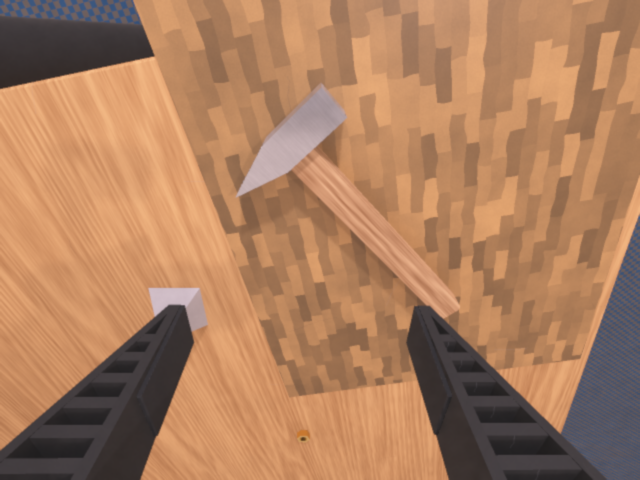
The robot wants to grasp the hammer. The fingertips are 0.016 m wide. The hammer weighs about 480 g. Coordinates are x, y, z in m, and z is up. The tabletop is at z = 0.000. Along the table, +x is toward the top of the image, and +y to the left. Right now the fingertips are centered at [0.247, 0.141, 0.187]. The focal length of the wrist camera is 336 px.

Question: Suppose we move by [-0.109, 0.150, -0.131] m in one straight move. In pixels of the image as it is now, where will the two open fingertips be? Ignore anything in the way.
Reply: [82, 304] and [169, 304]

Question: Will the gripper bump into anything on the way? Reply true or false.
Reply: false
